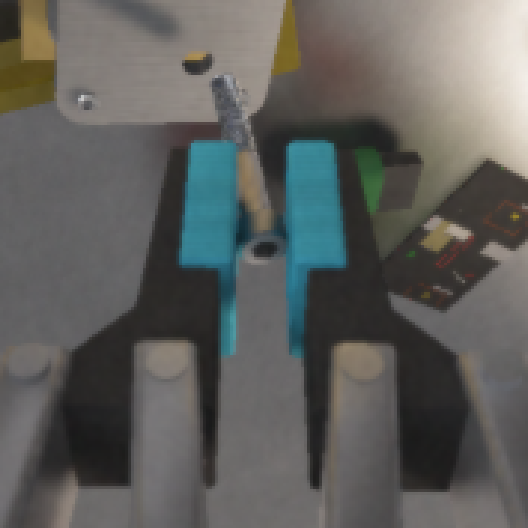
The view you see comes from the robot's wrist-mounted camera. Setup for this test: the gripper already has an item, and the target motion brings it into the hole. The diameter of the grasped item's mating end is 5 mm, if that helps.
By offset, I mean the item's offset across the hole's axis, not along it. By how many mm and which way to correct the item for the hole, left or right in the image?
3 mm left
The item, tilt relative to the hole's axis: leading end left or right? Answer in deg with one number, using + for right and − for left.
3
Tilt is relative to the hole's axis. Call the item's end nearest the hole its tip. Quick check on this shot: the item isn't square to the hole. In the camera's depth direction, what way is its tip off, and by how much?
Toward the camera, 3°
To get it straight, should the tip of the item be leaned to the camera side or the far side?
Lean it 3° to the far side.
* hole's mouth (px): (197, 62)
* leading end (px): (223, 82)
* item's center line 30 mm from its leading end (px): (255, 212)
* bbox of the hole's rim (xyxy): [182, 49, 213, 74]
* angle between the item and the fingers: 12°
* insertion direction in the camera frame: [-0.22, -0.62, 0.75]
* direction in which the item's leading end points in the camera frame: [-0.17, -0.68, 0.72]
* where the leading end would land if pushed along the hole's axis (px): (216, 60)
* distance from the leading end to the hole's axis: 3 mm
